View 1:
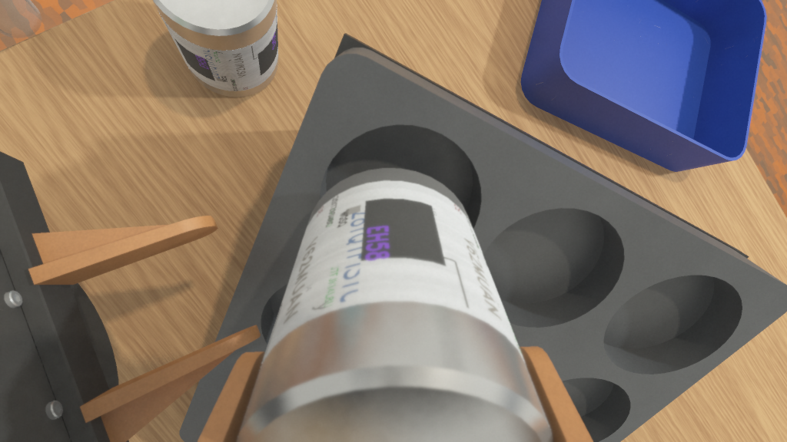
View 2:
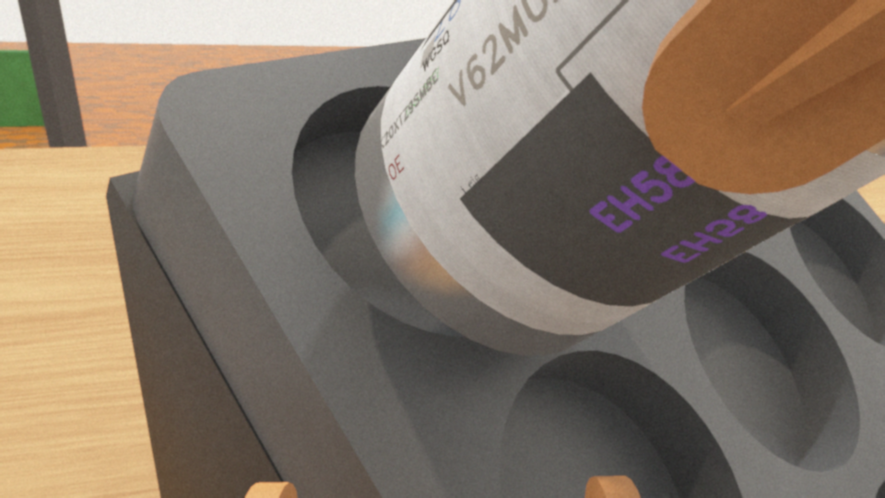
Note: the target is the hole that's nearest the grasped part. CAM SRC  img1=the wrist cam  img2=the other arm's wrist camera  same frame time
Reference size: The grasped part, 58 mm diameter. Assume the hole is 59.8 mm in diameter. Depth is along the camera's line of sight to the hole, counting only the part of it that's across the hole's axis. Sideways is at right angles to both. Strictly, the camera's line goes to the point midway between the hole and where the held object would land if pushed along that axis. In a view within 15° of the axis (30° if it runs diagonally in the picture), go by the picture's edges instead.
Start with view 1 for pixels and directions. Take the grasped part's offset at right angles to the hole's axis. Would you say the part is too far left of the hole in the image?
Yes
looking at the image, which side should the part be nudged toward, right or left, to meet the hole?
right
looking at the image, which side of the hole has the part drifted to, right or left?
left
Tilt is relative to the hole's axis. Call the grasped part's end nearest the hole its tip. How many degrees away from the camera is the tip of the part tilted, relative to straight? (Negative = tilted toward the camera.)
-3°
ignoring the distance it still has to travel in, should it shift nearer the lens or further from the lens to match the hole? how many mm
nearer the lens, 9.2 mm
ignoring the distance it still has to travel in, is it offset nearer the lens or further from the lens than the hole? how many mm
further from the lens, 9.2 mm
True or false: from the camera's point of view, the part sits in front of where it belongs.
False
